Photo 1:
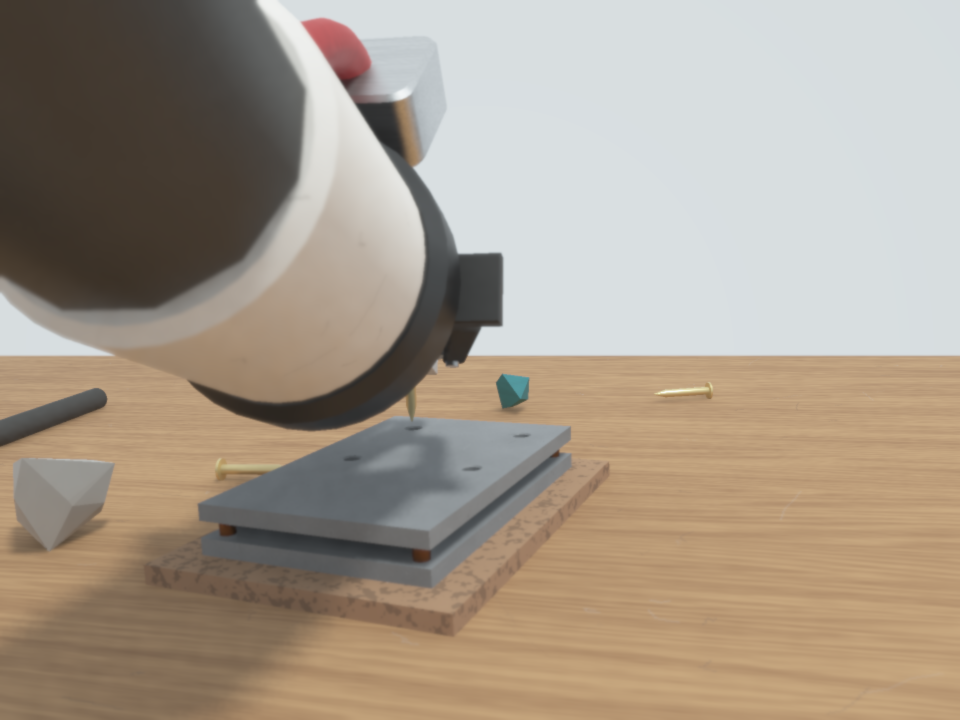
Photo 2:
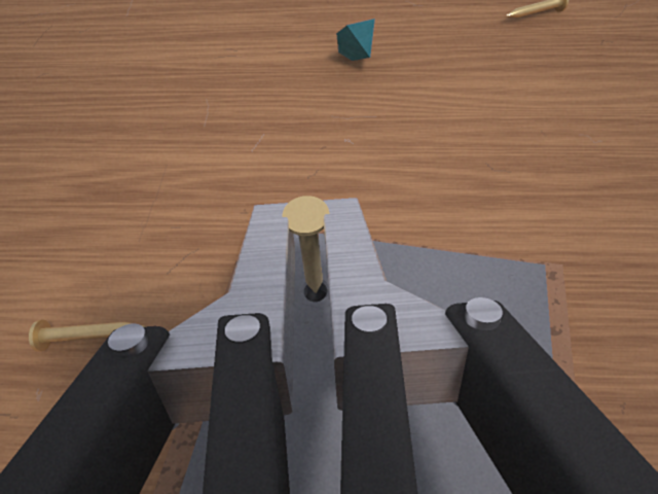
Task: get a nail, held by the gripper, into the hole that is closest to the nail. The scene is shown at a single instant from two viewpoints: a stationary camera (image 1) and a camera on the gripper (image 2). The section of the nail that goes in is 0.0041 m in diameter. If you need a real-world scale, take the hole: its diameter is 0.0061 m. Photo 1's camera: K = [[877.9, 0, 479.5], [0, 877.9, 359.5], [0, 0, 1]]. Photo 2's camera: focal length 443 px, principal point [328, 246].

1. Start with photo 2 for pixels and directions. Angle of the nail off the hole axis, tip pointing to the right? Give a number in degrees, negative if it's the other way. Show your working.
Tip at [315, 291]
30 mm back along its center line: [306, 216]
If it were straight, that would be at [306, 219]
The difference has a component of 0.6 px to the right
At about 5.22 px/mm, that's 0.6 / 5.22 = 0.1 mm
Its upper end leans asin(0.1 / 30) = 0° that way
Final answer: 0
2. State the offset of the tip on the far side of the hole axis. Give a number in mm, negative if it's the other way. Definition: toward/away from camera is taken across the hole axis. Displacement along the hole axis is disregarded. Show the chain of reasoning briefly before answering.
Photo 2: tip at [315, 291], hole at [315, 290]
Photo 1: tip at [412, 421], hole at [413, 428]
Let g be the gap along the axis, d the offset away from photo 2's camera, and s the offset to the right in photo 2
s ≈ 0.0 mm
In photo 2 it looks -0.4 mm out along the axis: 0.46 g + 0.89 d = -0.4
In photo 1 it looks 2.6 mm out along the axis: 0.97 g + 0.23 d - 0.04 s = 2.6
Solving: g = 3.2 mm, d = -2.1 mm
Final answer: -2.1
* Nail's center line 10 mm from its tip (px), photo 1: [410, 395]
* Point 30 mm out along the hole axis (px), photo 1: [409, 350]
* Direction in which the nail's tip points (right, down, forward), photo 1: [0.03, 0.99, 0.13]
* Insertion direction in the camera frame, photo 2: [0.04, 0.54, 0.84]
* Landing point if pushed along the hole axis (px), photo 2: [316, 297]
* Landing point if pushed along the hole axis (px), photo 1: [412, 429]
